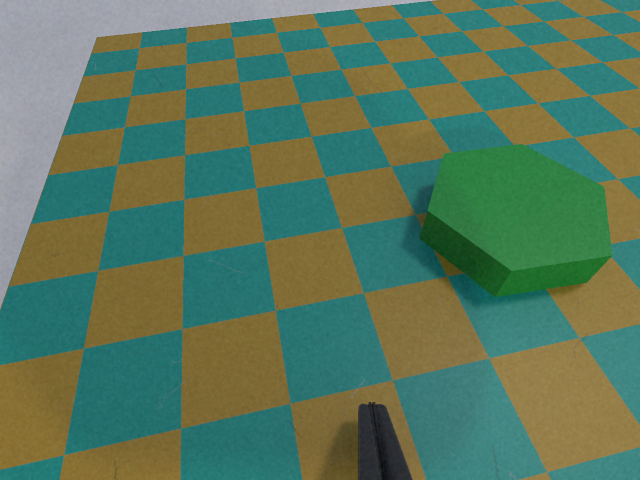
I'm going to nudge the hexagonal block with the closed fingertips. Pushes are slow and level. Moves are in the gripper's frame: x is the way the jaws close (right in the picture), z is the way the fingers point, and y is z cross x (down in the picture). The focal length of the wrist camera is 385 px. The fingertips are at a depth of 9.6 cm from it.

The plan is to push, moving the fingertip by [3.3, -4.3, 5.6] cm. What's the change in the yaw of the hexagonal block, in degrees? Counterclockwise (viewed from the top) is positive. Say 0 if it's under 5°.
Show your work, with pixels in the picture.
The push goes from [371, 412] to [450, 208].
In the picture, it goes mostly up.
The center of mass is at [509, 213].
The push's line passes left of the center of mass.
Pushing up, left of the center of mass, turns it clockwise.
Answer: -23

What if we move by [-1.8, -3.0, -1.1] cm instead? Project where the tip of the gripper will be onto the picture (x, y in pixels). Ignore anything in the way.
[292, 318]

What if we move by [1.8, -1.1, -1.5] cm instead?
[469, 415]
